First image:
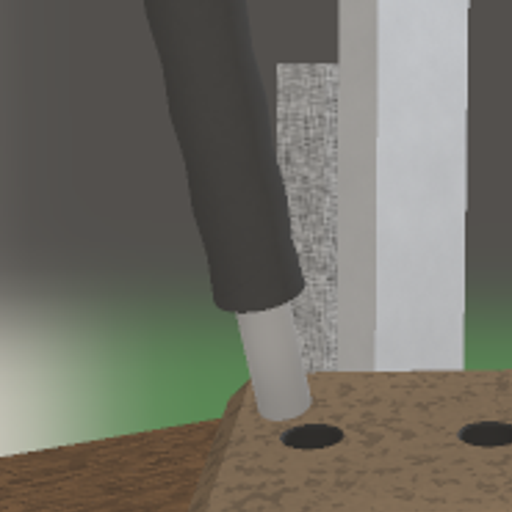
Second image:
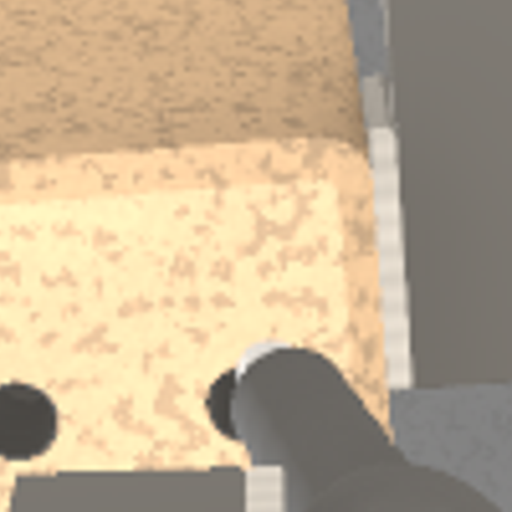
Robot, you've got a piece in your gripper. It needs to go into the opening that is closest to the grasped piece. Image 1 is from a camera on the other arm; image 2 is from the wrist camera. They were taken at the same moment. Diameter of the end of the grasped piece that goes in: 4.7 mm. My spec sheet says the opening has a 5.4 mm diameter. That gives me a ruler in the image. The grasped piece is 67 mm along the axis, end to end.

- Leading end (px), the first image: (285, 407)
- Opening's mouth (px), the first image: (312, 436)
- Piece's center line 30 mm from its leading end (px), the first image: (214, 89)
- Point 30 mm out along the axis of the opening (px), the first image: (296, 115)
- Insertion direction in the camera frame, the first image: [0.02, 0.95, 0.32]
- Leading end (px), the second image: (269, 372)
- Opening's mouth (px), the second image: (247, 404)
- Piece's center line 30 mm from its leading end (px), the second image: (331, 470)
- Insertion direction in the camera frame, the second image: [-0.02, -0.22, 0.97]
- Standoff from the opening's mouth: 4 mm
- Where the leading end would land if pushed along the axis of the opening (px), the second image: (269, 351)
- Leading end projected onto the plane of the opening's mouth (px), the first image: (288, 453)

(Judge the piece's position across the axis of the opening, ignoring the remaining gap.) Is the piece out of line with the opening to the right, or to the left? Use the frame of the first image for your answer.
left

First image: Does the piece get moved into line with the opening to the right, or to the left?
right

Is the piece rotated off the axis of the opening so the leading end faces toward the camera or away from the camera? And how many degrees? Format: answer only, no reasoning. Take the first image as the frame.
Away, 7°

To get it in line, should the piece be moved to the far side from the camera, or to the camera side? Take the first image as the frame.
To the far side from the camera, 4 mm.

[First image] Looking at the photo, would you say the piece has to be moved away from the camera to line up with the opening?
Yes
